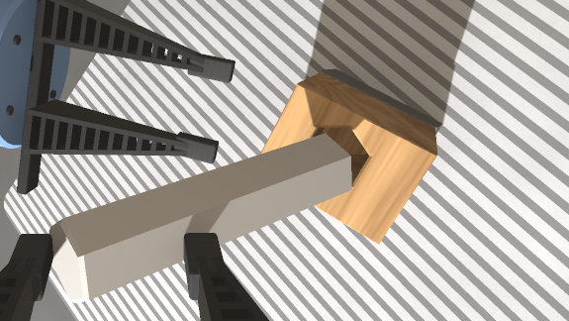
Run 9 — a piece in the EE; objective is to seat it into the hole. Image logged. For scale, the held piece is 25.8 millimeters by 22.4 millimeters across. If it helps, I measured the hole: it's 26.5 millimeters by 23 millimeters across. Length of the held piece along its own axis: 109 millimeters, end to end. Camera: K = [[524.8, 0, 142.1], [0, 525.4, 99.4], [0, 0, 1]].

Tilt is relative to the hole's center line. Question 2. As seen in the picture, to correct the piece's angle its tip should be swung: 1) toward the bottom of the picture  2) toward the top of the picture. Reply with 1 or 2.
1
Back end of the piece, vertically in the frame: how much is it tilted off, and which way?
6°, down
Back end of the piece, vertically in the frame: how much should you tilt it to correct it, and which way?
6°, up
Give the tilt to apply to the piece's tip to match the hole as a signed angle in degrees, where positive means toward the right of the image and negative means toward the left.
-30°
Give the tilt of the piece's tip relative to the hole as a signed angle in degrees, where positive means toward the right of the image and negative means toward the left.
+30°
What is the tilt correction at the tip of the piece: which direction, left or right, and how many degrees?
Left, 30°
